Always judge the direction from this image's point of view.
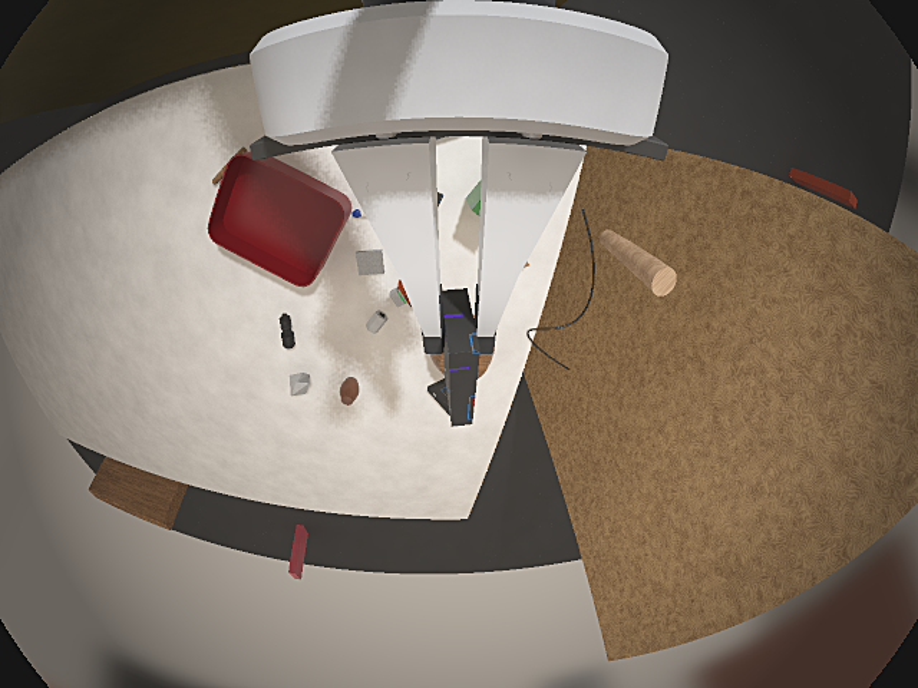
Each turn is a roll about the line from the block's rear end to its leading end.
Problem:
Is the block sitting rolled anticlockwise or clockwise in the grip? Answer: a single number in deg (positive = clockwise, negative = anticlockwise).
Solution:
-8
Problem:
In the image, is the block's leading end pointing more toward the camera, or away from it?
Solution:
away
